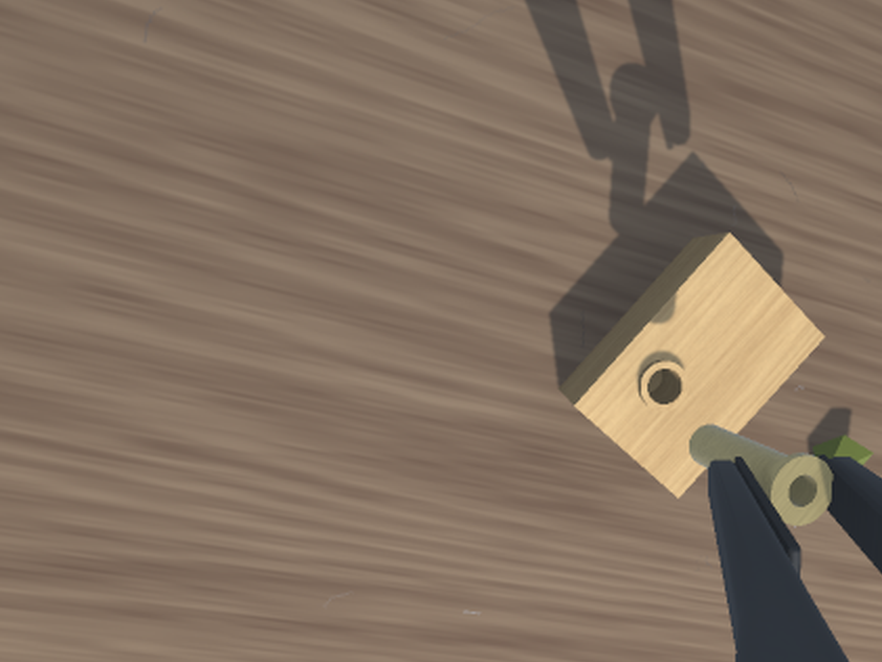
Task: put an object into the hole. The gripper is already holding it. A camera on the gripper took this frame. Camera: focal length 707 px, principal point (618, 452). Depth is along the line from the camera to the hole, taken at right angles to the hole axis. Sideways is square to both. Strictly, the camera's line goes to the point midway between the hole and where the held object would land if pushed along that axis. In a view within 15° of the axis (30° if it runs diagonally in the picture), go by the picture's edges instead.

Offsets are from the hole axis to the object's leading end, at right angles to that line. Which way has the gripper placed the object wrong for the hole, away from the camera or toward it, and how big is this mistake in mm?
Away from the camera, 4 mm.
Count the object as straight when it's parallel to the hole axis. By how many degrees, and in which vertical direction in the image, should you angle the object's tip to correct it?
3.6° up
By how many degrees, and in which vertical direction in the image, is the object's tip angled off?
3.6° down
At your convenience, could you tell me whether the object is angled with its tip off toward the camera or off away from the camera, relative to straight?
Toward
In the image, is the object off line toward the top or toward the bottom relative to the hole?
Toward the bottom
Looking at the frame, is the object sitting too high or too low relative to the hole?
Too low
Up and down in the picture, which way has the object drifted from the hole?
Down
